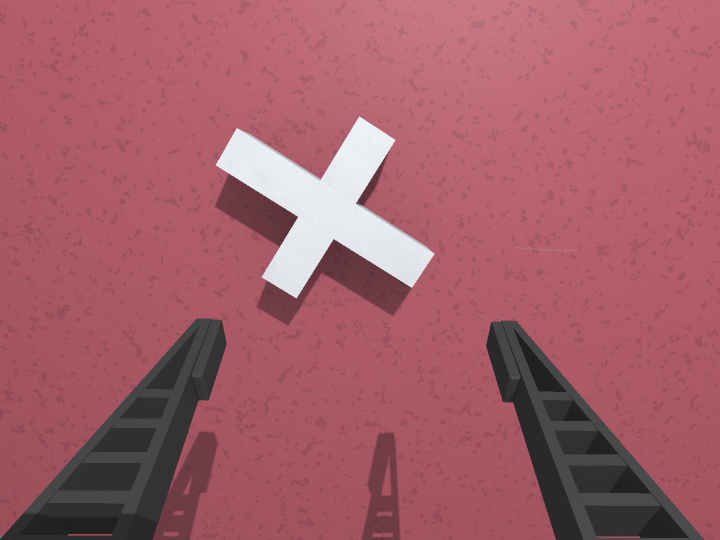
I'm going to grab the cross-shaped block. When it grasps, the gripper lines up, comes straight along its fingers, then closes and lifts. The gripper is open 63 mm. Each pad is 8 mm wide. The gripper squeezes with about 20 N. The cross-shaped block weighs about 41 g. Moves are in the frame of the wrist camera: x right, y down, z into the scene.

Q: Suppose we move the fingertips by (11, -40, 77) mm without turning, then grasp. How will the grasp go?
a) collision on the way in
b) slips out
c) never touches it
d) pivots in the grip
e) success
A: a

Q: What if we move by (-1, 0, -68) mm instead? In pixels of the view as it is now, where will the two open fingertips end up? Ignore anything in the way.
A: (23, 419) and (663, 423)

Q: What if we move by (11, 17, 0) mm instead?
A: (270, 403) and (533, 405)

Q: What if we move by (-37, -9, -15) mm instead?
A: (27, 297) and (328, 299)

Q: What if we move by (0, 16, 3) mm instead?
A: (227, 394) and (485, 395)

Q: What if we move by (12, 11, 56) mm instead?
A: (302, 341) and (480, 343)

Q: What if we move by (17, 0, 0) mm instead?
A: (293, 331) and (556, 333)

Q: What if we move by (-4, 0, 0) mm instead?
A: (209, 331) and (472, 333)
